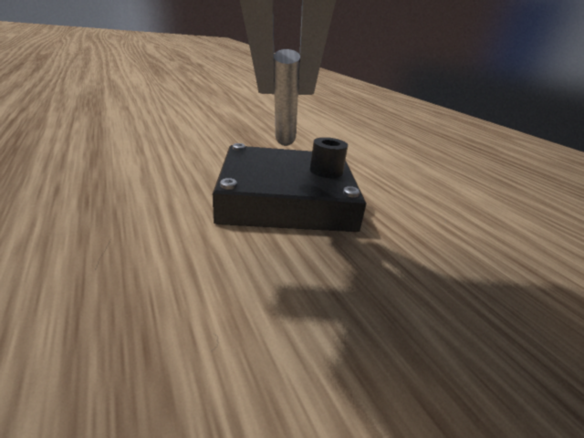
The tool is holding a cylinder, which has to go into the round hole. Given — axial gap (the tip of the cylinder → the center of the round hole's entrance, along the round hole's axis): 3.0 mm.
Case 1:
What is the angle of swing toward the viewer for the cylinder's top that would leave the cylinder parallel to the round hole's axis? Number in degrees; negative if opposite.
-24
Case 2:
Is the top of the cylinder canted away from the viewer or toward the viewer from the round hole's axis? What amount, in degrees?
24° toward
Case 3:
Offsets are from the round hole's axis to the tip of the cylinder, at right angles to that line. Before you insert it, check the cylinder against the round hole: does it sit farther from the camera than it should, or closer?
Closer
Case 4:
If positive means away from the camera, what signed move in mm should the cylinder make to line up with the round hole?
+16.4 mm
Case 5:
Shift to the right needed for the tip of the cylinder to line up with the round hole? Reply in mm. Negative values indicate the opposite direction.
18.6
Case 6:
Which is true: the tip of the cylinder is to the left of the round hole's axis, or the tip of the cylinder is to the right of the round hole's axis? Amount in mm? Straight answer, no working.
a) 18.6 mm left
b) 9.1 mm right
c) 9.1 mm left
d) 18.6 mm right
a
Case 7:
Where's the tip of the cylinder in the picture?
[285, 143]
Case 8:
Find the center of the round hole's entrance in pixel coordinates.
[330, 142]
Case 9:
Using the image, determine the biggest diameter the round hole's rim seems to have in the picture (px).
19
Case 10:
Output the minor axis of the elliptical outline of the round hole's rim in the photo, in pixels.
6
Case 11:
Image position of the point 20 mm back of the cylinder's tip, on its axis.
[286, 98]
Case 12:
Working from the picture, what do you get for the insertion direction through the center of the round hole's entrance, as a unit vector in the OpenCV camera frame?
[-0.09, 0.85, 0.52]
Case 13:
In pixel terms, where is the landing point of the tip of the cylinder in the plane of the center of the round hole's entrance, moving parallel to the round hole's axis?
[284, 150]
